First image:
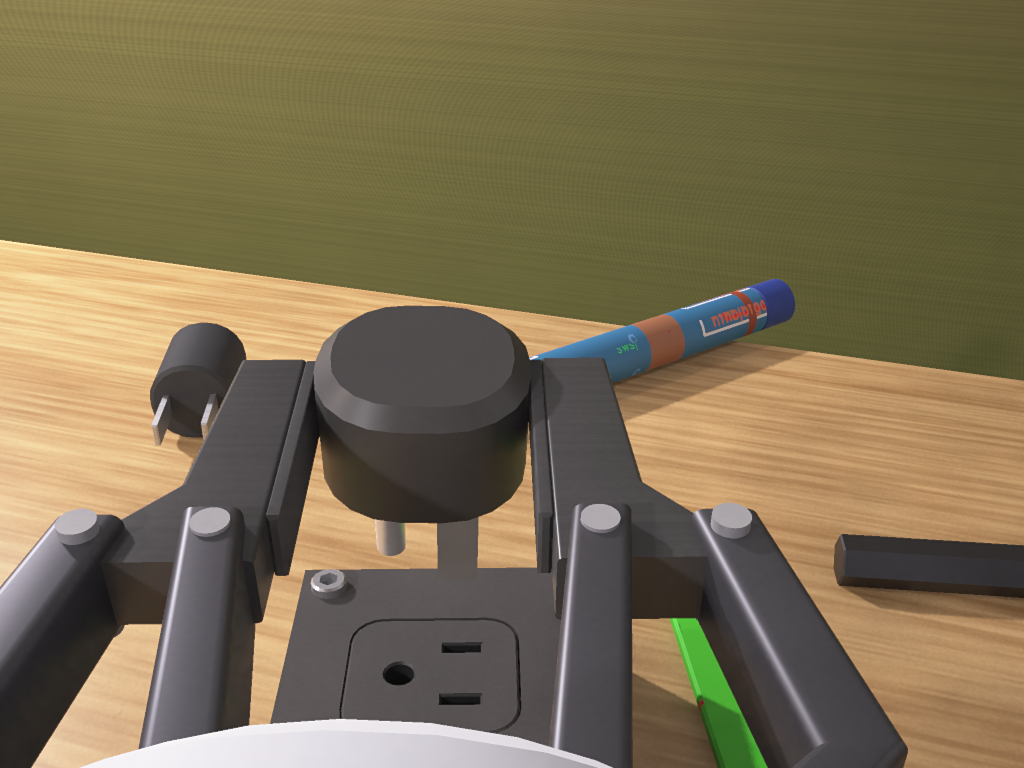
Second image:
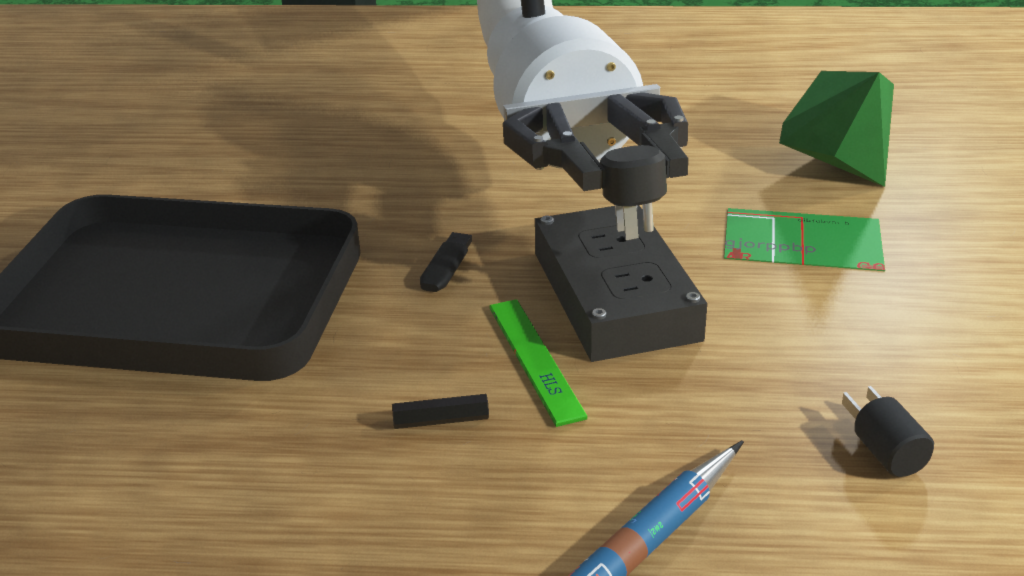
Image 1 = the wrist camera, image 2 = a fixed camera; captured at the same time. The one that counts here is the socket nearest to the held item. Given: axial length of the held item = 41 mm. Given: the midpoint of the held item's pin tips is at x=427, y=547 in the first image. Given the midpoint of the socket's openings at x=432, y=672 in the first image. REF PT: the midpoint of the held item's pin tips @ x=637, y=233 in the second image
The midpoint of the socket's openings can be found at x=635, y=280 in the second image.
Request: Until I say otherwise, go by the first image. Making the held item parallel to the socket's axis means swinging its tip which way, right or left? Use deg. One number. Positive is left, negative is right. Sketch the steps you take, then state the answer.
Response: Tip at x=427, y=547
30 mm back along its center line: x=424, y=412
If it were straight, that would be at x=420, y=388
The difference has a component of 2.9 px right
At about 6.73 px/mm, that's 2.9 / 6.73 = 0.4 mm
Its top leans asin(0.4 / 30) = 1° that way, so its tip points left
=> -1

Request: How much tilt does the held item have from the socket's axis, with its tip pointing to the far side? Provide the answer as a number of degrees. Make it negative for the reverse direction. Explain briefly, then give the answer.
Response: If it were straight, the held item would be seen about 52° from end-on
It's seen about 41° from end-on
Its top leans 52 - 41 = 11° to the near side, so its tip points to the far side
=> 11

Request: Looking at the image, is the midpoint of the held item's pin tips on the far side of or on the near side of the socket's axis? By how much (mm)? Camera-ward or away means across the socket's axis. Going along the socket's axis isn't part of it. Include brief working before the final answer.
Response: The first image: tip at x=427, y=547, socket at x=432, y=672
The second image: tip at x=637, y=233, socket at x=635, y=280
Let g be the gap along the axis, d the offset away from the first image's camera, and s the offset to the right in the first image
s ≈ 0.0 mm
In the first image it looks 20.0 mm out along the axis: 0.72 g + 0.69 d = 20.0
In the second image it looks 23.1 mm out along the axis: 0.83 g - 0.51 d - 0.23 s = 23.1
Solving: g = 27.8 mm, d = 0.0 mm
=> 0.0 mm
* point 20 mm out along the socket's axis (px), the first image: x=428, y=584
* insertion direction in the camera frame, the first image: [0.00, 0.87, 0.49]
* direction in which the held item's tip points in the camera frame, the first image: [-0.04, 0.76, 0.65]
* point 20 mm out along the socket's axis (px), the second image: x=637, y=246
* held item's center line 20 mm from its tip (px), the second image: x=634, y=194
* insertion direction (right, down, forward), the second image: [0.02, 0.83, 0.56]
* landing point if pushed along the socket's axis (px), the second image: x=635, y=280
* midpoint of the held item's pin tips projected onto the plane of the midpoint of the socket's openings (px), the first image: x=432, y=673
